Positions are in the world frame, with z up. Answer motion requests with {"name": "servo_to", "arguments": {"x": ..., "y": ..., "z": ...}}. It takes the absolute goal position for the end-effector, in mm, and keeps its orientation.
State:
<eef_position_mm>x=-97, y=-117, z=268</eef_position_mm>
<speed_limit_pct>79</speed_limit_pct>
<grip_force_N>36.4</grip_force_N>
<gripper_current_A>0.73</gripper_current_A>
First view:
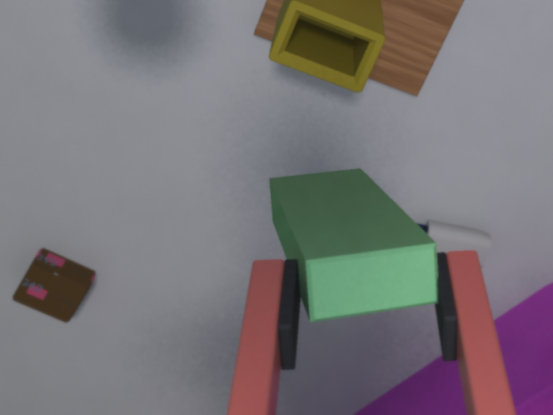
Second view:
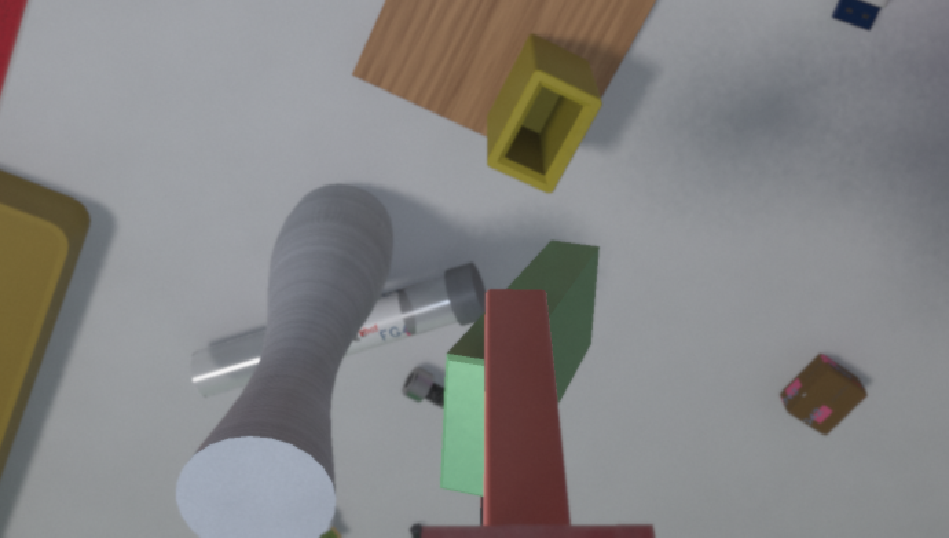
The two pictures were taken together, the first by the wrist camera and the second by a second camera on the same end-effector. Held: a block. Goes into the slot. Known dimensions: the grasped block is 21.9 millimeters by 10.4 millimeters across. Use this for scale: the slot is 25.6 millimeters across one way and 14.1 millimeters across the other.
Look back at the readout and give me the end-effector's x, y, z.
x=-97, y=-117, z=268
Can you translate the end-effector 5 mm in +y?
{"name": "servo_to", "arguments": {"x": -97, "y": -112, "z": 268}}
